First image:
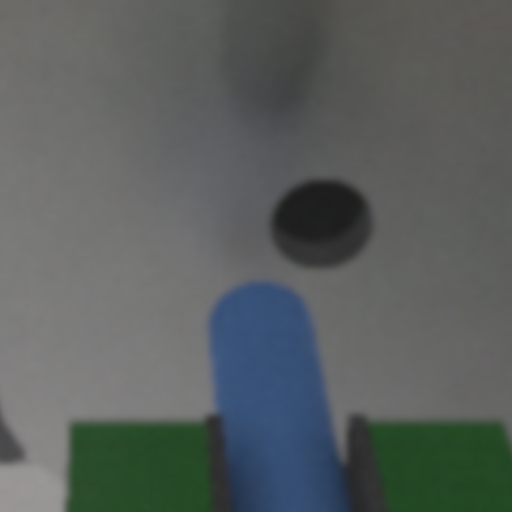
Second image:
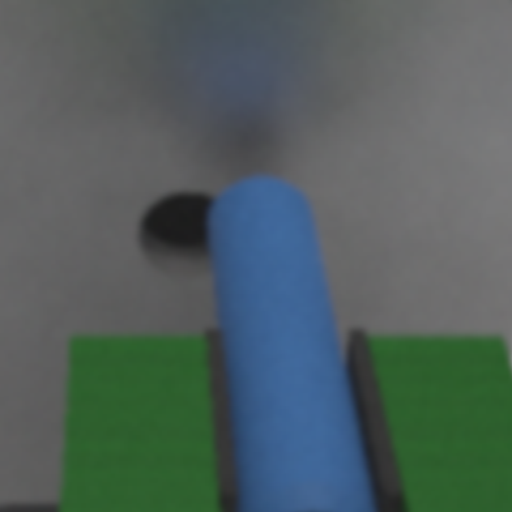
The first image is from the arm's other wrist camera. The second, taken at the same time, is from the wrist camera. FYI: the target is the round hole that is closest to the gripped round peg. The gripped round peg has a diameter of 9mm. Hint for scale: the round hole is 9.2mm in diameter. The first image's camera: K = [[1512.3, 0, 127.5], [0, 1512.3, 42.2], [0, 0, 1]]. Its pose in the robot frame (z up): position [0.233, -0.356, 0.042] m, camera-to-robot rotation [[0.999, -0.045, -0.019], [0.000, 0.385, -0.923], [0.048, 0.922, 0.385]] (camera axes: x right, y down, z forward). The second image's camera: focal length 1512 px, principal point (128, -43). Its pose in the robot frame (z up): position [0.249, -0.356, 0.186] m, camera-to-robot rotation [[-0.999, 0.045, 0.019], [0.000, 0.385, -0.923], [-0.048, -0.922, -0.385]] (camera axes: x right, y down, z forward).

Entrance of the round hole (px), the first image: (321, 224)
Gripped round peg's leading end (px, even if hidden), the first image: (259, 318)
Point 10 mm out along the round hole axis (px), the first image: (336, 285)
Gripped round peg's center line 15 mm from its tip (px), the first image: (274, 426)
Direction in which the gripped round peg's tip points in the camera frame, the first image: [0.00, -0.39, 0.92]
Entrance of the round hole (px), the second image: (188, 234)
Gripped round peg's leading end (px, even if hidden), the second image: (259, 215)
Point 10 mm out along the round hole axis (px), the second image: (192, 299)
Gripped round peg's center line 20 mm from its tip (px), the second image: (281, 363)
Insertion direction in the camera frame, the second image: [0.00, -0.39, 0.92]
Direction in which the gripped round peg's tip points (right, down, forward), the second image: [0.00, -0.39, 0.92]
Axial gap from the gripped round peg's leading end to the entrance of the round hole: 6.0 mm
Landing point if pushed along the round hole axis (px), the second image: (254, 179)
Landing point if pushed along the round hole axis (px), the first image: (253, 281)
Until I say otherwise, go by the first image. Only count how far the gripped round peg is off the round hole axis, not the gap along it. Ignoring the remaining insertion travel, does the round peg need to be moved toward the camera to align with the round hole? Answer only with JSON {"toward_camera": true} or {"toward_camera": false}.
{"toward_camera": true}
